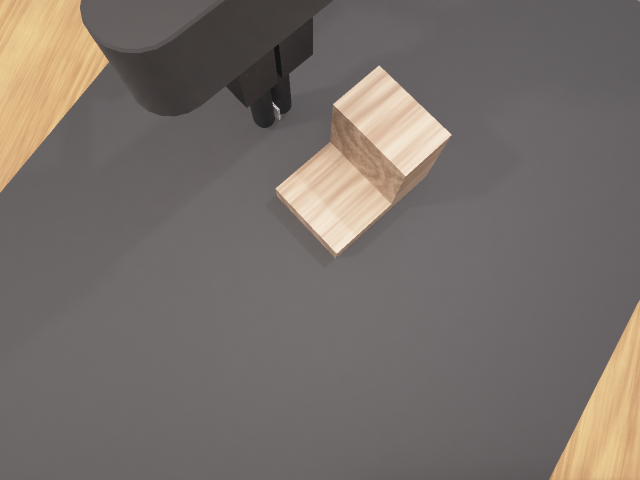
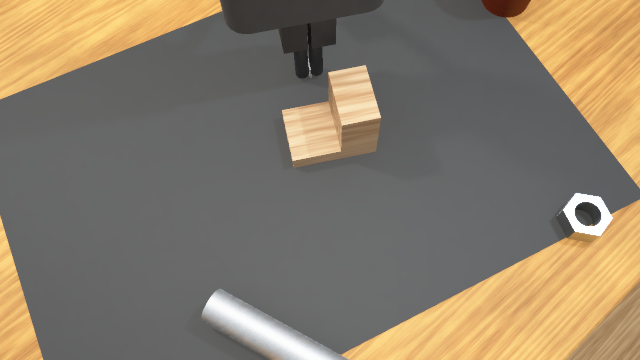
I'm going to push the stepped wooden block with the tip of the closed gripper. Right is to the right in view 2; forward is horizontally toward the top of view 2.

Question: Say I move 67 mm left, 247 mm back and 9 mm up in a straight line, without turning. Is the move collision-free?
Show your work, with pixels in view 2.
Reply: Path of the gripper's tip: (309, 71) to (231, 302)
Height above the table: 5 mm to 14 mm
After 45 mm, a finger hits the stepped wooden block at (305, 106).
Answer: No.
